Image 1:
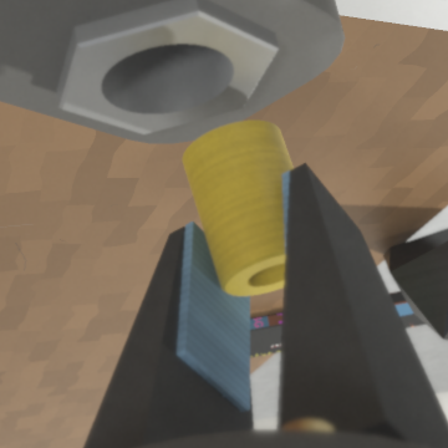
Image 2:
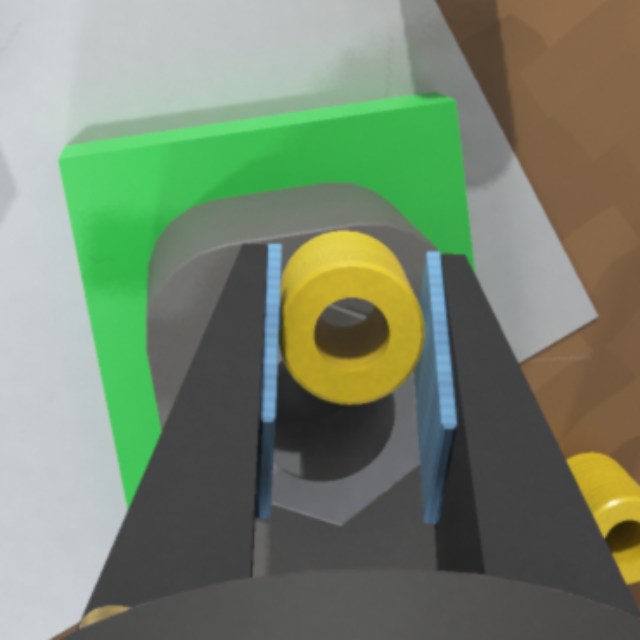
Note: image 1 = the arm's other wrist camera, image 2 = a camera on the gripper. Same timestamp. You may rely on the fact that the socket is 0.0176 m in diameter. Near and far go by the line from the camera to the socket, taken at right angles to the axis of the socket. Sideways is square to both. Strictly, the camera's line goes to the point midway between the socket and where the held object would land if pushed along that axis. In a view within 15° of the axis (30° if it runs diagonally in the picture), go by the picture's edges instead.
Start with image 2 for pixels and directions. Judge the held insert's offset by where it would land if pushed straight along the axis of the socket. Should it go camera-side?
No.

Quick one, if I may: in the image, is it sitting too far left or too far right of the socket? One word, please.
right

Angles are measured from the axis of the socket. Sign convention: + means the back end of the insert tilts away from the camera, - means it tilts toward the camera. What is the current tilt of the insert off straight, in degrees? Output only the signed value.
-4

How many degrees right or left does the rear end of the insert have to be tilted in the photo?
4° right.

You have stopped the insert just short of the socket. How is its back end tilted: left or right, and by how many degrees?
Left, 4°
